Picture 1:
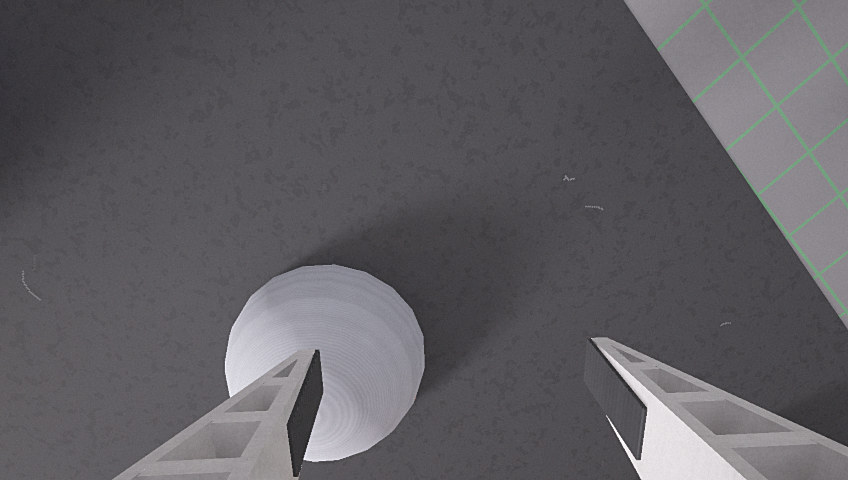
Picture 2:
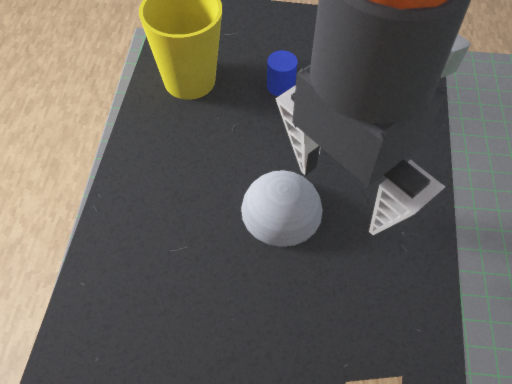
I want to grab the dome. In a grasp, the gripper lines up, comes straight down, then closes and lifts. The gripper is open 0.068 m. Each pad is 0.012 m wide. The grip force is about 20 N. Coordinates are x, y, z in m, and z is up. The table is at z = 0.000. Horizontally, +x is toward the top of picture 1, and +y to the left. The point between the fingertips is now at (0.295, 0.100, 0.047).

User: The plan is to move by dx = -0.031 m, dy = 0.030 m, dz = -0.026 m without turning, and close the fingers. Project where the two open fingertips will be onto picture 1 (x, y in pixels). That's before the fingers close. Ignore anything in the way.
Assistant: (250, 410) and (456, 401)

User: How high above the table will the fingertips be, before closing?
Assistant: 0.021 m

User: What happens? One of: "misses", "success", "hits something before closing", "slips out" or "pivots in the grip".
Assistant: hits something before closing

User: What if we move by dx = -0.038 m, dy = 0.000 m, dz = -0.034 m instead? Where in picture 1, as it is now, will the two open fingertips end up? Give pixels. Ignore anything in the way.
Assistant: (346, 409) and (537, 401)

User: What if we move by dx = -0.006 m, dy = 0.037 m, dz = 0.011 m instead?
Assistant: (154, 423) and (445, 410)
